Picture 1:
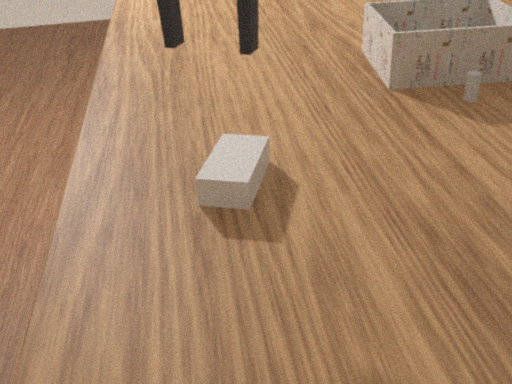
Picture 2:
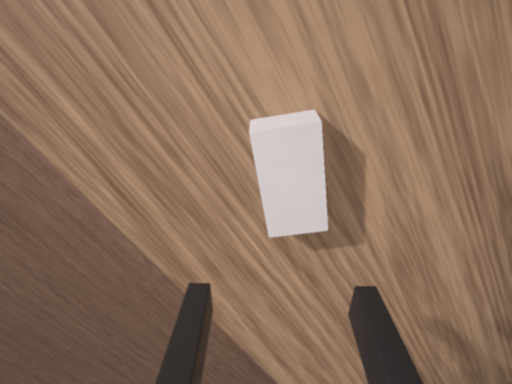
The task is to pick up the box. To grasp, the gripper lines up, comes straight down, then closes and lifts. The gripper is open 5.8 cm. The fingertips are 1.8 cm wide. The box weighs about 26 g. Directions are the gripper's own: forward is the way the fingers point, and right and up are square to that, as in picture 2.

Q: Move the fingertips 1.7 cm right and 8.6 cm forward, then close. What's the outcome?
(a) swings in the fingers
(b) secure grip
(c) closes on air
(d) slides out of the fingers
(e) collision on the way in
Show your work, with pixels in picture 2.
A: Open fingertips: [255, 193] and [343, 195]
Their height above the table: 3.7 cm
Way in: clear.
Between the pads: nothing. They close 1.0 cm short of it.
Answer: c

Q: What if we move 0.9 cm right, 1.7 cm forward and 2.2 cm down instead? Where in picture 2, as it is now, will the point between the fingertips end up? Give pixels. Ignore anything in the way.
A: [294, 302]

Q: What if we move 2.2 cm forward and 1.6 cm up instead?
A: [280, 235]

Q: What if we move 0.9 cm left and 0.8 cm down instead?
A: [258, 311]

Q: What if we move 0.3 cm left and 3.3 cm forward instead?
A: [271, 247]

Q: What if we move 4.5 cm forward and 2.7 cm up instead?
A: [278, 188]

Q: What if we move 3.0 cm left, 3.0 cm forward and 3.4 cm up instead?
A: [213, 192]

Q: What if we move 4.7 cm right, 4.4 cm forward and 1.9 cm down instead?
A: [357, 260]

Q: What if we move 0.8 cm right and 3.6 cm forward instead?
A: [293, 243]
